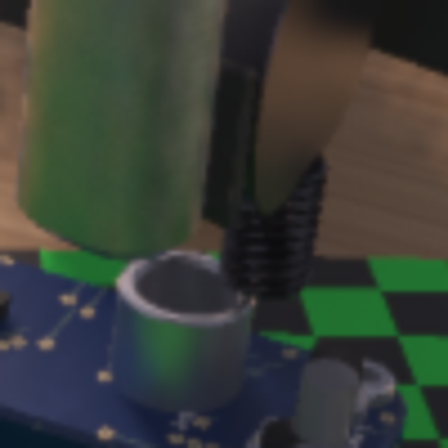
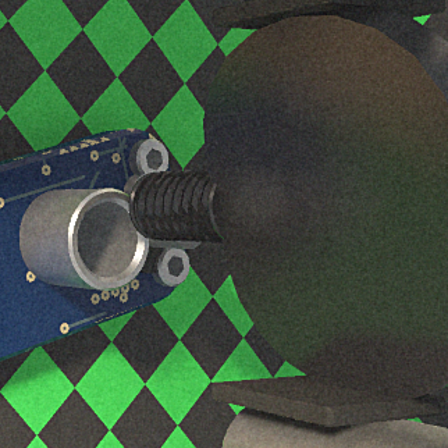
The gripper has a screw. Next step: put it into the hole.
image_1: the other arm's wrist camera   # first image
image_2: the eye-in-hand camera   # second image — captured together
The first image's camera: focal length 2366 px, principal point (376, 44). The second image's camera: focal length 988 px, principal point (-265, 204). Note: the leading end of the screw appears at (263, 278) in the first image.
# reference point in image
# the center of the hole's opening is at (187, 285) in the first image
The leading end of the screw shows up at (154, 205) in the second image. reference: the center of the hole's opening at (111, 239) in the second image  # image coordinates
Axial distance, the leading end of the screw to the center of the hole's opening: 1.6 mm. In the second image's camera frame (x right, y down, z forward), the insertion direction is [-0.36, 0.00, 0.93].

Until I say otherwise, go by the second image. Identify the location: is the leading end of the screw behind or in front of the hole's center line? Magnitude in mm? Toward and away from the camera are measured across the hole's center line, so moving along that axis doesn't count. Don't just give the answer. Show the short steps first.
The second image: tip at (154, 205), hole at (111, 239)
The first image: tip at (263, 278), hole at (187, 285)
Let g be the gap along the axis, d the offset away from the second image's camera, and s the offset downward in the second image
s ≈ -4.9 mm
In the second image it looks 5.5 mm out along the axis: 0.67 g + 0.74 d + 0.02 s = 5.5
In the first image it looks 1.9 mm out along the axis: 0.85 g - 0.28 d - 0.44 s = 1.9
Solving: g = 1.7 mm, d = 6.0 mm
Answer: behind, 6.0 mm
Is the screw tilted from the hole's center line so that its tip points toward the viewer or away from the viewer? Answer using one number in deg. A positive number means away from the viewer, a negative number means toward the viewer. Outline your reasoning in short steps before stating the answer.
If it were straight, the screw would be seen about 44° from end-on
It's seen about 44° from end-on
Its rear end leans 44 - 44 = 0°
Answer: 0
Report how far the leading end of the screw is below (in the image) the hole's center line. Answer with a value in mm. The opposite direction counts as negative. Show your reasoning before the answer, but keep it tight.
Tip at (154, 205), hole at (111, 239)
Gap along the axis ≈ 1.6 mm
Pushed straight in, it lands at (145, 205)
Its miss has a component of 34.7 px toward the top of the picture
Scale that way ≈ 7.03 px/mm
Offset = 34.7 / 7.03 = 4.9 mm
Answer: -4.9
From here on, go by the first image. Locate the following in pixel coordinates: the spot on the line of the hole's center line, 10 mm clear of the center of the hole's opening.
(199, 203)
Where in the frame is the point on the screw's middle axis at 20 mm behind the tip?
(289, 111)
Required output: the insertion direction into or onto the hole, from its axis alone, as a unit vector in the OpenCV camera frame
[-0.16, 0.89, 0.42]
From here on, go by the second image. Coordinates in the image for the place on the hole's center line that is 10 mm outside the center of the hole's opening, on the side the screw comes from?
(165, 242)
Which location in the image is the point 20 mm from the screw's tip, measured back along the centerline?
(276, 205)
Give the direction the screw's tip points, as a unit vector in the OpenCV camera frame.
[-0.35, 0.01, 0.94]
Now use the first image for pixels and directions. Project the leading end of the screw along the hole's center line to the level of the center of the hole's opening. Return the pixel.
(261, 291)
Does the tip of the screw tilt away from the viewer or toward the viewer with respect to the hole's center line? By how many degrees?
toward, 1°
